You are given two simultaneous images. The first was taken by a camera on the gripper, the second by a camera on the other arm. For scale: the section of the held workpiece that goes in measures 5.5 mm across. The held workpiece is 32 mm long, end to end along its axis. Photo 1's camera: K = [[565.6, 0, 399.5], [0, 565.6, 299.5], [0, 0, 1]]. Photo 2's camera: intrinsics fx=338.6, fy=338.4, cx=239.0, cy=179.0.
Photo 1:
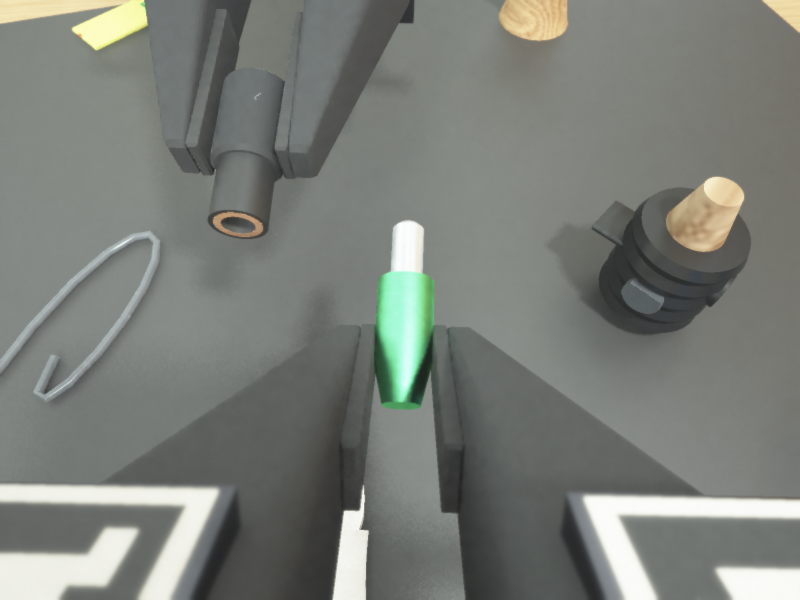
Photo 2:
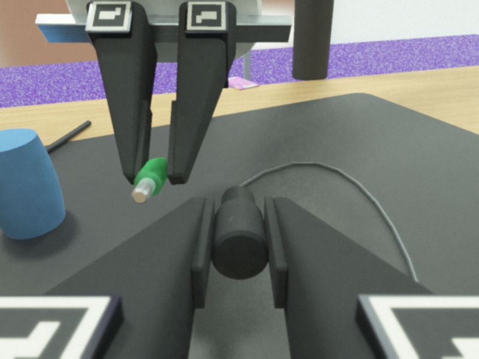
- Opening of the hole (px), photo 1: (238,225)
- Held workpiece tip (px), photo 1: (408,225)
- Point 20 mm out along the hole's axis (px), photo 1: (222,329)
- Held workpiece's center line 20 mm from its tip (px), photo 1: (404,332)
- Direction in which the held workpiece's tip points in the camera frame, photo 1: [0.04, -0.93, 0.37]
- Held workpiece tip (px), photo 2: (139,197)
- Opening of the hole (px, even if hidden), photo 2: (238,201)
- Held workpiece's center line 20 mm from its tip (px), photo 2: (154,175)
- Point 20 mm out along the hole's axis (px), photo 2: (237,178)
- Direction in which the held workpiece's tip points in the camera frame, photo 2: [0.01, 0.36, -0.93]
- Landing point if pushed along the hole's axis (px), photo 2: (139,197)
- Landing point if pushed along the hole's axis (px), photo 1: (408,225)
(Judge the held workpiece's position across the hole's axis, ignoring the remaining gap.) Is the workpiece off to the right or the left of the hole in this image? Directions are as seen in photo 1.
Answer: The right
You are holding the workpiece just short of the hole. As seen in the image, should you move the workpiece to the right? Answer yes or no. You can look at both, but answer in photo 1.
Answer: No
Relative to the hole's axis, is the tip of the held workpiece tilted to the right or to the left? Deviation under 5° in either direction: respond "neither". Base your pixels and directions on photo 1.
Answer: neither
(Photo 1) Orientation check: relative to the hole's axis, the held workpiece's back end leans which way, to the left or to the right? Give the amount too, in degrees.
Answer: 1° left
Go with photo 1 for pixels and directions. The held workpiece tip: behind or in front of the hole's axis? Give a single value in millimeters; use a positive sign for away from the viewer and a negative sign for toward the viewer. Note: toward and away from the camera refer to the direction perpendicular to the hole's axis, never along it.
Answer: -7
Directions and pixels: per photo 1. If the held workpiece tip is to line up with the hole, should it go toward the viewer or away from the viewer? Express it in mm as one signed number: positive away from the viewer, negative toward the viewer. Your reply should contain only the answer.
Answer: 7
